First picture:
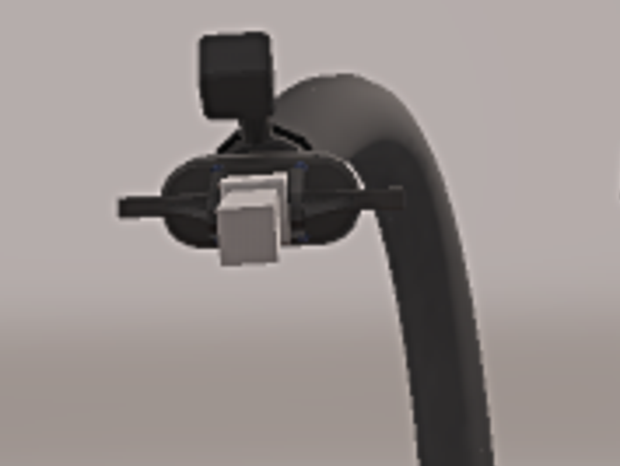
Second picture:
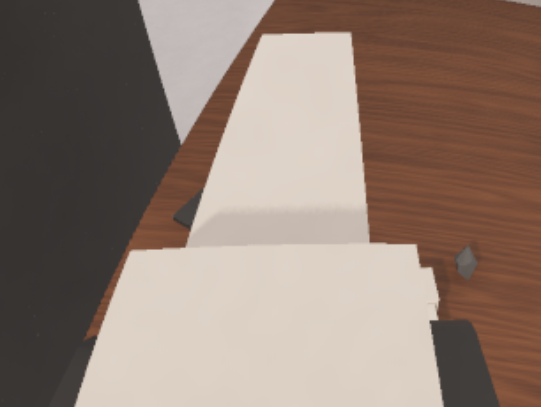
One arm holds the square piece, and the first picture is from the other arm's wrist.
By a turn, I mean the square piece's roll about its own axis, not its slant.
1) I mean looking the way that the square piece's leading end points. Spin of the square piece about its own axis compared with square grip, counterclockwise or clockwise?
clockwise
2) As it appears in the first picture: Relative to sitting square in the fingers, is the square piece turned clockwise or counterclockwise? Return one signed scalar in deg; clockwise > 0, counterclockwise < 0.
-2
